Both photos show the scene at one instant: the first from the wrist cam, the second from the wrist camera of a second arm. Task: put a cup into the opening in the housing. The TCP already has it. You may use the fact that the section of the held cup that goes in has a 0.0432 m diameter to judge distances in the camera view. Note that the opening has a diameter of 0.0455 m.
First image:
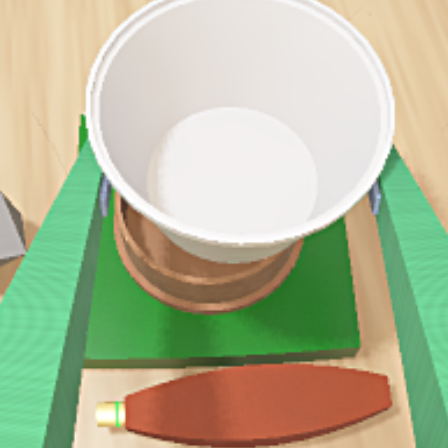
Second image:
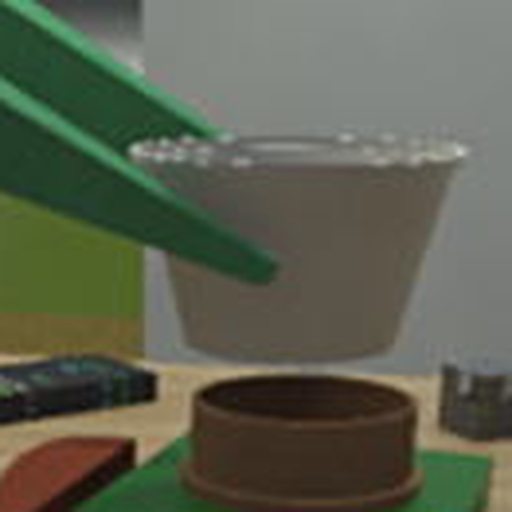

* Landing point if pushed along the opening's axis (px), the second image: (285, 401)
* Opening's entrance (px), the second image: (304, 396)
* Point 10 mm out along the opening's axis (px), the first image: (208, 177)
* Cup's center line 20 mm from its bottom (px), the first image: (237, 139)
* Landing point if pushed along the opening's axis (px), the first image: (231, 203)

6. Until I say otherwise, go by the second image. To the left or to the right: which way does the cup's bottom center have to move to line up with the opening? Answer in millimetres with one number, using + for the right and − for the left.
+3.8

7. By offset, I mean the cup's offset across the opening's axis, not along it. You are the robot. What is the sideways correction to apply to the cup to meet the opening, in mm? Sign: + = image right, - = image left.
+3.8 mm

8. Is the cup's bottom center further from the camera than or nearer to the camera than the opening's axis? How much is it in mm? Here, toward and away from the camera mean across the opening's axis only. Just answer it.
5.1 mm nearer

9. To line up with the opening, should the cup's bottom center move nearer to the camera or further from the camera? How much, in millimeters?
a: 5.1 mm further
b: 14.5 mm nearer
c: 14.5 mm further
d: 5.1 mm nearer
a
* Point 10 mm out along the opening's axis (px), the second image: (307, 348)
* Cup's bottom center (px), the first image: (232, 180)
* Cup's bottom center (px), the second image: (288, 340)

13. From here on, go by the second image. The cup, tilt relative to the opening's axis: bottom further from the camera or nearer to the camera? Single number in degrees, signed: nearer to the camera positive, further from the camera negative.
-2
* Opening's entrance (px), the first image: (208, 195)
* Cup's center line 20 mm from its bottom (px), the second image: (293, 237)
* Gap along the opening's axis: 12.6 mm

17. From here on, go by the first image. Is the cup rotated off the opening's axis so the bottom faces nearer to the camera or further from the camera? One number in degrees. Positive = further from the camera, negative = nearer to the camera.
0

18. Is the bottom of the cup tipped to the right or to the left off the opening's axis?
Left

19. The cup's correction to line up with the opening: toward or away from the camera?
Away
